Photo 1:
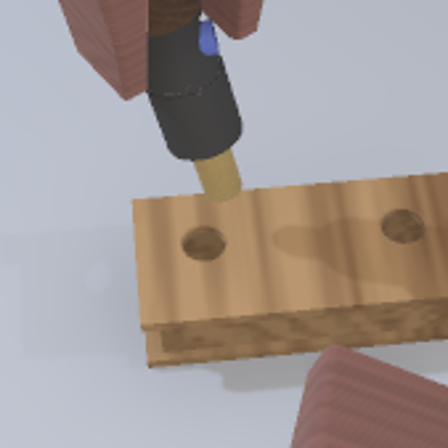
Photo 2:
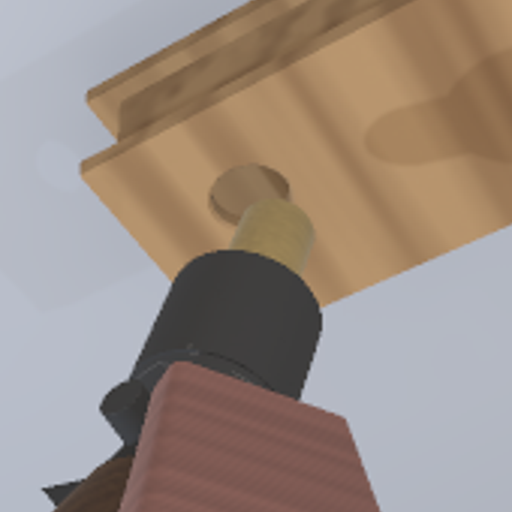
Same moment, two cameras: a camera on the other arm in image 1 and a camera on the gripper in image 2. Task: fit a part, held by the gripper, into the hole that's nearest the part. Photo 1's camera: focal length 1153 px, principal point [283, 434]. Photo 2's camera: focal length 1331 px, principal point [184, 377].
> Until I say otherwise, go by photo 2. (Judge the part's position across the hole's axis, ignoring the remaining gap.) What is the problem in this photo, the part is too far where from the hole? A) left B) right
B
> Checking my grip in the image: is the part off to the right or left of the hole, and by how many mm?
Right, 3 mm
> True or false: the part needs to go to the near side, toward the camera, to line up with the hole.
False
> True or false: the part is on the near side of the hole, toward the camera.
True
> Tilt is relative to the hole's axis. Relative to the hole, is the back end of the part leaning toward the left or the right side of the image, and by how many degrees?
Toward the left side, 16 degrees
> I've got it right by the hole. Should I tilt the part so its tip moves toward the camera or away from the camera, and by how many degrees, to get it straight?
Tip toward the camera, 4°
